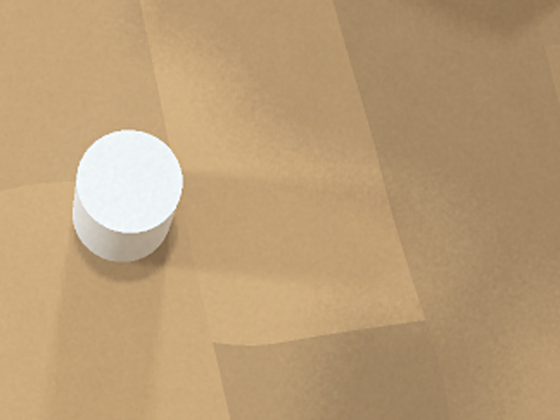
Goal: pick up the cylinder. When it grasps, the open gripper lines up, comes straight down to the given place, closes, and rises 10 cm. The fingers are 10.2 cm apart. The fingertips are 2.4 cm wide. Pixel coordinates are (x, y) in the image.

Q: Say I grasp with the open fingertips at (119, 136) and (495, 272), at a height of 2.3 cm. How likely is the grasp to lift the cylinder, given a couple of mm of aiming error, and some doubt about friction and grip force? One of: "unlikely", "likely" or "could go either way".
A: unlikely
